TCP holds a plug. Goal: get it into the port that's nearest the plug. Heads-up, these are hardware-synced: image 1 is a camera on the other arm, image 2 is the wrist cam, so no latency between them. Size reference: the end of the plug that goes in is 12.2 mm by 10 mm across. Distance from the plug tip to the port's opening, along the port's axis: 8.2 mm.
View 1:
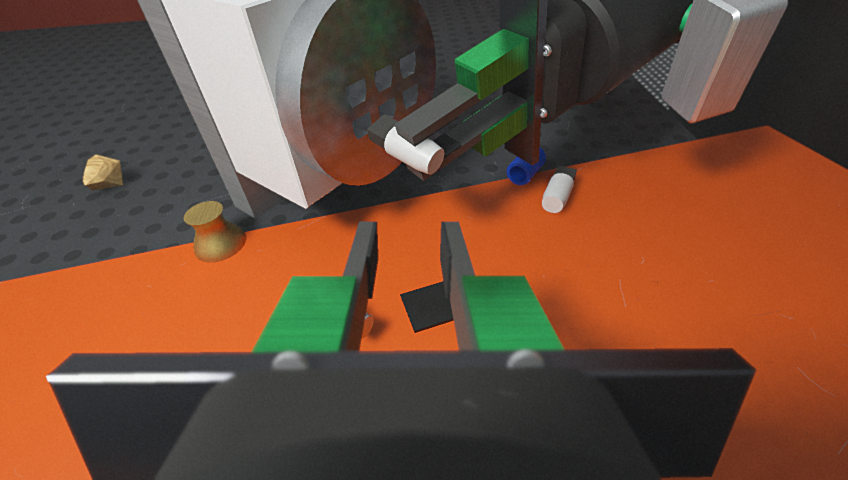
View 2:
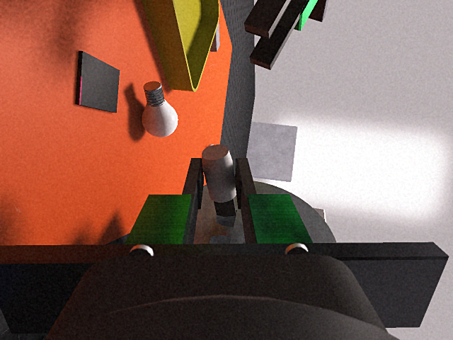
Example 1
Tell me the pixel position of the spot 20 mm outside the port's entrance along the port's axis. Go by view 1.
(393, 137)
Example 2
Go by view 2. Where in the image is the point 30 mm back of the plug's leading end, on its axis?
(217, 162)
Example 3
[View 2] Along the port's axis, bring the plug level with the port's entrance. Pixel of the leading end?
(226, 218)
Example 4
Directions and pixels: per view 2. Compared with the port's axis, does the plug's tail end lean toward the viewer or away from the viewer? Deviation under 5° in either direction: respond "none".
none
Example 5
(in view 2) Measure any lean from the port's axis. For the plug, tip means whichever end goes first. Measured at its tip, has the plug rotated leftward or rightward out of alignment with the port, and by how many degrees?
Rightward, 9°
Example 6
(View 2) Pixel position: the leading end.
(226, 208)
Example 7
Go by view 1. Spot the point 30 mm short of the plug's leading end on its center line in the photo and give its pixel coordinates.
(426, 156)
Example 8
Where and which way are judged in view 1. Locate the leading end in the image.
(376, 129)
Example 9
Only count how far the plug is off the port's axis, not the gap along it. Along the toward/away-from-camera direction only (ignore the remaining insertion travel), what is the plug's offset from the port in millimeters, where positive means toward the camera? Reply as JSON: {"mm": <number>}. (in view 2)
{"mm": 1.4}
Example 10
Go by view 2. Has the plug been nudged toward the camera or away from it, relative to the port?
Toward it
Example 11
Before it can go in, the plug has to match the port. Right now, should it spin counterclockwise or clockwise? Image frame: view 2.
clockwise
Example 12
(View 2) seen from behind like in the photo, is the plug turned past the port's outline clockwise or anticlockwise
anticlockwise
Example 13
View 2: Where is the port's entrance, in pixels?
(226, 216)
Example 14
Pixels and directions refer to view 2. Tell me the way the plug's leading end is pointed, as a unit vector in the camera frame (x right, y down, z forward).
[0.14, 0.80, 0.59]
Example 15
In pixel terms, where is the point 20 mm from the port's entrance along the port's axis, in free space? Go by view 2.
(226, 190)
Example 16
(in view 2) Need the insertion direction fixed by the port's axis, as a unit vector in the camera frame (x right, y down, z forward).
[-0.02, 0.78, 0.63]
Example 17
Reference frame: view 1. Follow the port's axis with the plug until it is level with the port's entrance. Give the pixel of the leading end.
(364, 124)
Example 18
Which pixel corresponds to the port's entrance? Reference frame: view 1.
(362, 126)
